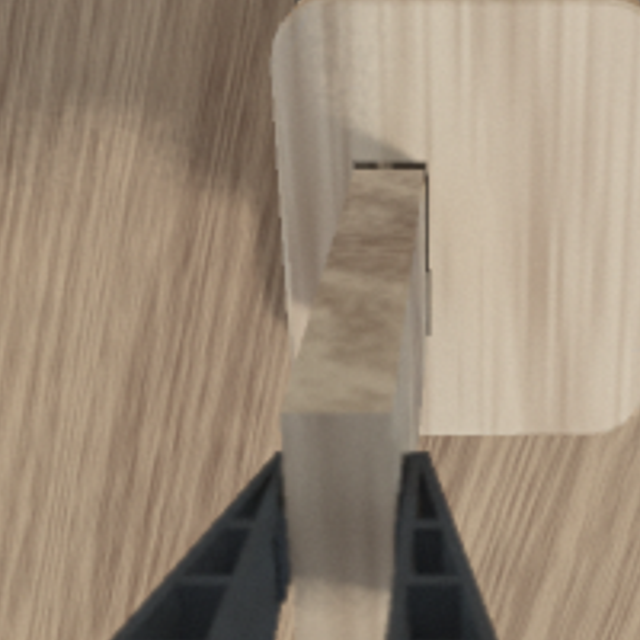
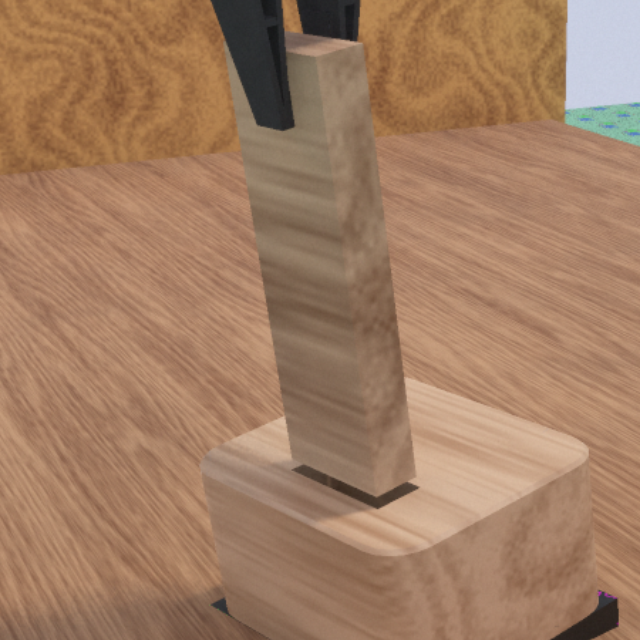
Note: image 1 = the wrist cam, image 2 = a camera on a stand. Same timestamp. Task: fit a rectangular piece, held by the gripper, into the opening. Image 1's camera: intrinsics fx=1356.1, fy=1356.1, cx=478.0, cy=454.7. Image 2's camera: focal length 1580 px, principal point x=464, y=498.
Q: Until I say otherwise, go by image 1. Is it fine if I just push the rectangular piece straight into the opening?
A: Yes. It's lined up and straight, so slide it straight in.
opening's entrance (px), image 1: x=392, y=251
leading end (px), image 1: x=392, y=256
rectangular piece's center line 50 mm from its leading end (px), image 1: x=374, y=355
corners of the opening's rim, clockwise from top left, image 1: x=352, y=162, x=427, y=162, x=430, y=335, x=360, y=335
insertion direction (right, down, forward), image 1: [0.00, -0.45, 0.89]
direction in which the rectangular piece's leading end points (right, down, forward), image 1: [0.00, -0.45, 0.89]
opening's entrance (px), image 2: x=354, y=478
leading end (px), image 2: x=353, y=467
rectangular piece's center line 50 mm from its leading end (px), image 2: x=326, y=287
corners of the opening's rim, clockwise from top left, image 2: x=290, y=469, x=333, y=450, x=420, y=487, x=377, y=509
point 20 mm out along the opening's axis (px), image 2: x=344, y=409
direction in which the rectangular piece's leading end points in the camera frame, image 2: [0.09, 0.87, 0.48]
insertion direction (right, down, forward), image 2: [0.10, 0.88, 0.47]
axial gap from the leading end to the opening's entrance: 3 mm
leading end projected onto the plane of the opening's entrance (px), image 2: x=354, y=478
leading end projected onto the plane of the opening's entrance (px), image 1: x=392, y=251
